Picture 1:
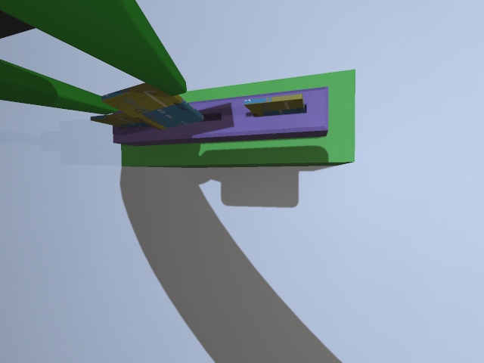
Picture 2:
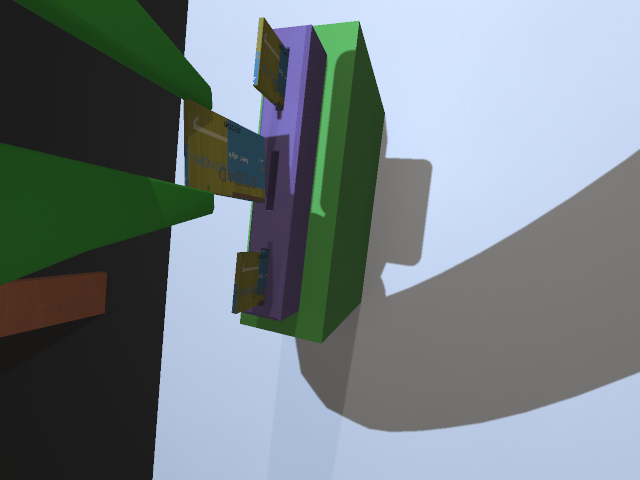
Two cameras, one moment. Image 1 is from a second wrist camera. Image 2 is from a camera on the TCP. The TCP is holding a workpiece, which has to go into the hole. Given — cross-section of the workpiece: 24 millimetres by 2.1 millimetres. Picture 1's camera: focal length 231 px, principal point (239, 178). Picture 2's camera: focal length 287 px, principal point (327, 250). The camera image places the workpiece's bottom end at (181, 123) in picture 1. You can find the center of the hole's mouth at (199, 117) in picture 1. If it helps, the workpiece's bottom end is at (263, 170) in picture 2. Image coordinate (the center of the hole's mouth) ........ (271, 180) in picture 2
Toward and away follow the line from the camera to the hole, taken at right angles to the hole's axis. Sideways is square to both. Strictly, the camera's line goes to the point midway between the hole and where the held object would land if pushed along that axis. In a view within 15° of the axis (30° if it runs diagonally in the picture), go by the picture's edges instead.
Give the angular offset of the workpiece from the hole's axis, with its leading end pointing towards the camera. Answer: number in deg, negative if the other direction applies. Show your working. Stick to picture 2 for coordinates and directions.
If it were straight, the workpiece would be seen about 33° from end-on
It's seen about 42° from end-on
Its back end leans 42 - 33 = 9° further from the camera, so its leading end points nearer to the camera
Answer: 9
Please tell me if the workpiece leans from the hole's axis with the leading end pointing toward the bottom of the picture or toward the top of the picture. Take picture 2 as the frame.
Up
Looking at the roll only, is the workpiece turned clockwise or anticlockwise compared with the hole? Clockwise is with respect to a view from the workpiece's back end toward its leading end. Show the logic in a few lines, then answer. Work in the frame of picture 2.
Across its leading end, its midline runs from (262, 138) to (263, 203)
Matched to the hole, that would run from (266, 137) to (260, 203)
So it's rolled about 7° anticlockwise
Answer: Anticlockwise
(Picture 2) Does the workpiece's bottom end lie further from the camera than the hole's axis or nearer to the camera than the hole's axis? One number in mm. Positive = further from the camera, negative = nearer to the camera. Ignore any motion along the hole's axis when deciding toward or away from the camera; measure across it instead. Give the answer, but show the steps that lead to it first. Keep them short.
Picture 2: leading end at (263, 170), hole at (271, 180)
Picture 1: leading end at (181, 123), hole at (199, 117)
Let g be the gap along the axis, d the offset away from picture 2's camera, and s the offset downward in picture 2
s ≈ -2.3 mm
In picture 2 it looks 4.3 mm out along the axis: 0.51 g + 0.86 d + 0.01 s = 4.3
In picture 1 it looks 5.7 mm across the axis (down is positive): -0.99 d + 0.16 s = 5.7
Solving: g = 18.8 mm, d = -6.1 mm
Answer: -6.1
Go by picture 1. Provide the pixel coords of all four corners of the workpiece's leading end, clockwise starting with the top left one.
(159, 126), (203, 116), (204, 120), (159, 130)
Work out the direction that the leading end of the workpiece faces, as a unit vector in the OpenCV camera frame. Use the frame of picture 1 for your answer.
[0.32, 0.13, 0.94]
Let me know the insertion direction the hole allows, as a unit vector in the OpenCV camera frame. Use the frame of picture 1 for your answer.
[0.31, -0.03, 0.95]
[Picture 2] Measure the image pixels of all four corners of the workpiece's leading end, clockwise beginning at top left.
(260, 138), (265, 137), (265, 202), (261, 203)
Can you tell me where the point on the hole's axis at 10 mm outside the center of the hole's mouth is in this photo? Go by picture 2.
(259, 175)
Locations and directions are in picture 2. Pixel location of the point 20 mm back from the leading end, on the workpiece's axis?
(220, 156)
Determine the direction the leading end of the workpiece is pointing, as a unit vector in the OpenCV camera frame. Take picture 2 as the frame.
[0.45, -0.02, 0.89]
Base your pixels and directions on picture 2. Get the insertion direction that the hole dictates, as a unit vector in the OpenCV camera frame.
[0.31, -0.03, 0.95]
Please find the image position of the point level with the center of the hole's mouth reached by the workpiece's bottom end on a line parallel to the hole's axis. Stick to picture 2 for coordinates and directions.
(285, 180)
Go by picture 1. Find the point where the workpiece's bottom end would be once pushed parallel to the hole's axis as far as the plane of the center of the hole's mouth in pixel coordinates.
(200, 130)
